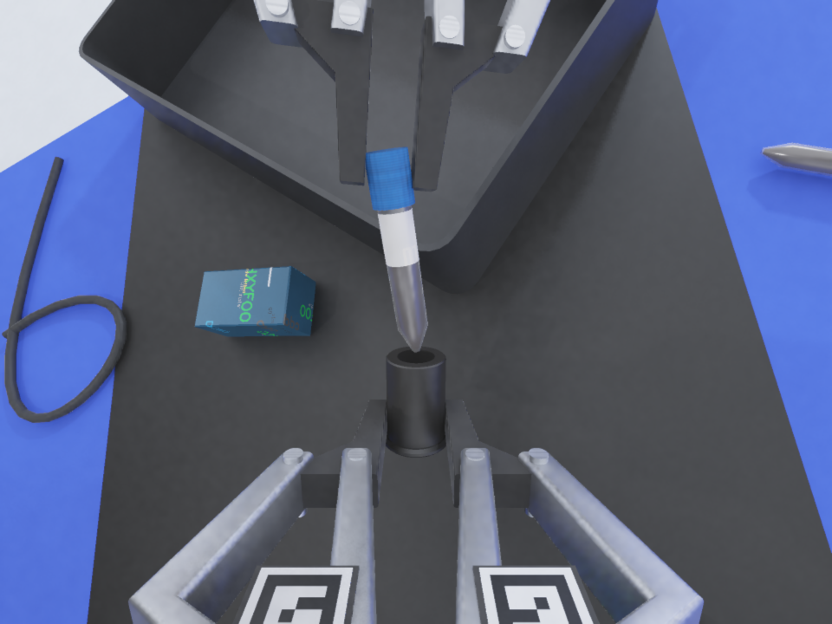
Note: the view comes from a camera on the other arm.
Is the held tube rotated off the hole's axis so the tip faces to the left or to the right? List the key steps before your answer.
Tip at (416, 350)
50 mm back along its center line: (388, 173)
If it were straight, that would be at (416, 170)
The difference has a component of 26.8 px to the left
At about 3.94 px/mm, that's 26.8 / 3.94 = 6.8 mm
Its back end leans asin(6.8 / 50) = 8° that way, so its tip points to the right
Answer: right
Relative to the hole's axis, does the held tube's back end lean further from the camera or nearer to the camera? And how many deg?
8° nearer
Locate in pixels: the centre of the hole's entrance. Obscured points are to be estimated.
(416, 356)
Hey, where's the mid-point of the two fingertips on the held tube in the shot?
(387, 186)
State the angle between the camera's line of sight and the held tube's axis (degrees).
62
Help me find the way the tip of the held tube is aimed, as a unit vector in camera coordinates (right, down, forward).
[0.14, 0.91, 0.40]
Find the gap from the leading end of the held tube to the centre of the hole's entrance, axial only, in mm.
2.5
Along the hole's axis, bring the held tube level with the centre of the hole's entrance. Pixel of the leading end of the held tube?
(416, 358)
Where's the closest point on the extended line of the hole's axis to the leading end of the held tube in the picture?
(416, 348)
